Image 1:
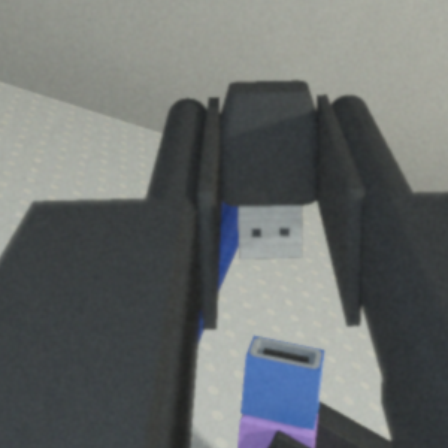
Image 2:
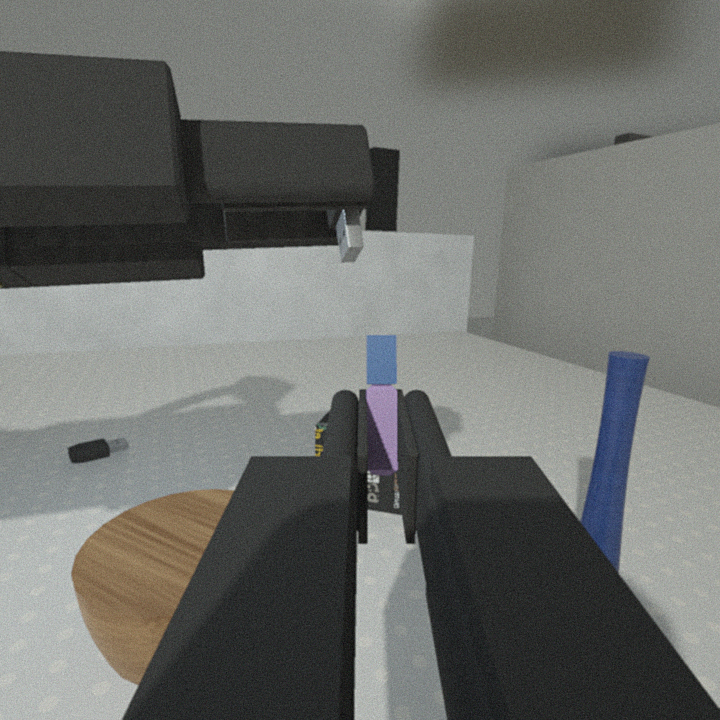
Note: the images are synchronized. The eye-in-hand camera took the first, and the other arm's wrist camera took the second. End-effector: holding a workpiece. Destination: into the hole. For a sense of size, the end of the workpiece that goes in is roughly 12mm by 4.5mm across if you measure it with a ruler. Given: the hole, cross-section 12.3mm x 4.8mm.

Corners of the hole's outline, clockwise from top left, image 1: (259, 340), (316, 352), (313, 365), (254, 353)
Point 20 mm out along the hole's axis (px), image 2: (380, 268)
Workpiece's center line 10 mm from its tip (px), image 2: (347, 223)
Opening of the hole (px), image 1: (285, 352)
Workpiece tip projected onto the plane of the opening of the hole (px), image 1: (259, 371)

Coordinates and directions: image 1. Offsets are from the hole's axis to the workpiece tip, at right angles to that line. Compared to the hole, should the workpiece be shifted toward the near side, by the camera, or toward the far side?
Toward the far side, 8 mm.

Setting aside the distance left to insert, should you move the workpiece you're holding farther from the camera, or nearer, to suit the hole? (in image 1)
Farther

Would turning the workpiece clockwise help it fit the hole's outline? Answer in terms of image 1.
Yes.

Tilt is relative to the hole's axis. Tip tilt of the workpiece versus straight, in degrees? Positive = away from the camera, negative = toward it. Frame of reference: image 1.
+7°

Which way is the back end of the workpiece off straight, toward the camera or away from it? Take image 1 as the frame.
Toward the camera, by 7°.
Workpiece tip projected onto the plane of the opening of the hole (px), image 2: (351, 339)
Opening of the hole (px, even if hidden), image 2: (380, 337)
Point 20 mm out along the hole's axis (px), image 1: (294, 262)
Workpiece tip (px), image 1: (270, 253)
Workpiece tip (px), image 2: (352, 255)

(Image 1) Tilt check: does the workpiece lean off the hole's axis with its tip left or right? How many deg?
Right, 5°

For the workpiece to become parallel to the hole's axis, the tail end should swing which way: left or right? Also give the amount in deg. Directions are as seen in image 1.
Right, 5°
